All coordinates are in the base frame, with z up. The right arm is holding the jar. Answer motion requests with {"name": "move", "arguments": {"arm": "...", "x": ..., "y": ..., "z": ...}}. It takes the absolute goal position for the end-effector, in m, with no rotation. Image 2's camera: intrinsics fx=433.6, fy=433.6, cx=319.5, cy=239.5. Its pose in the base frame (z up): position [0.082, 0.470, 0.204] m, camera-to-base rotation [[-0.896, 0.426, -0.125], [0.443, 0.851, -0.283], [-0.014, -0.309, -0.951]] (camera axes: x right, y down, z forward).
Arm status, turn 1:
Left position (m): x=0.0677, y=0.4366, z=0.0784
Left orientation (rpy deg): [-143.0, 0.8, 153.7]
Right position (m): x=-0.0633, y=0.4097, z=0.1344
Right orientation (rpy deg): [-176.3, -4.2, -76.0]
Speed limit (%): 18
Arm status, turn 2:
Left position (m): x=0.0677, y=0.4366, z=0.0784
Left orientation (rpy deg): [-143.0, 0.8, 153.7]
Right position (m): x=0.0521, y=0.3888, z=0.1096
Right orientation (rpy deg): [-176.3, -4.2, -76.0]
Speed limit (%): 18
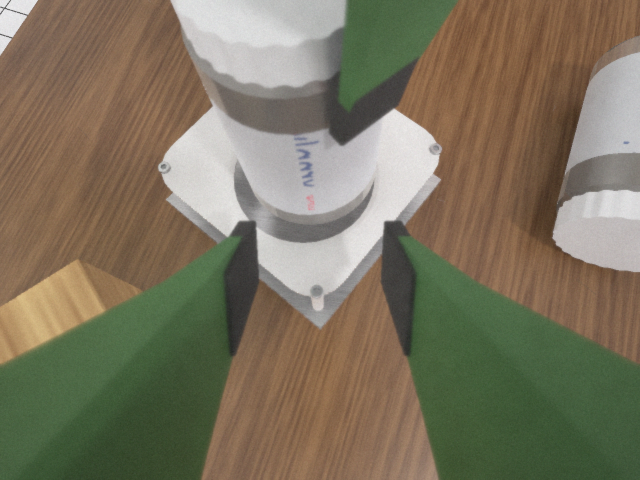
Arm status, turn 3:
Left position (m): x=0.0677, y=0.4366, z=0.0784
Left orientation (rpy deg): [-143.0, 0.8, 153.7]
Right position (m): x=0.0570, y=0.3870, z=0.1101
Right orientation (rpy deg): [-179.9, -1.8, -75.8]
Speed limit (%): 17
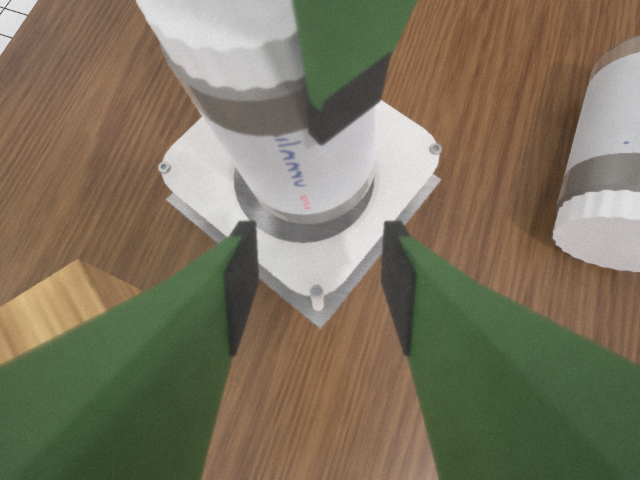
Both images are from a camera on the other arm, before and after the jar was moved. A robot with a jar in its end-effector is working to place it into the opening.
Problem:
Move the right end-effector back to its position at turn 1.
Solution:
{"name": "move", "arguments": {"arm": "right", "x": -0.0633, "y": 0.4097, "z": 0.1344}}
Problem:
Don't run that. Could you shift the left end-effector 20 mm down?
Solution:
{"name": "move", "arguments": {"arm": "left", "x": 0.0677, "y": 0.4366, "z": 0.0584}}
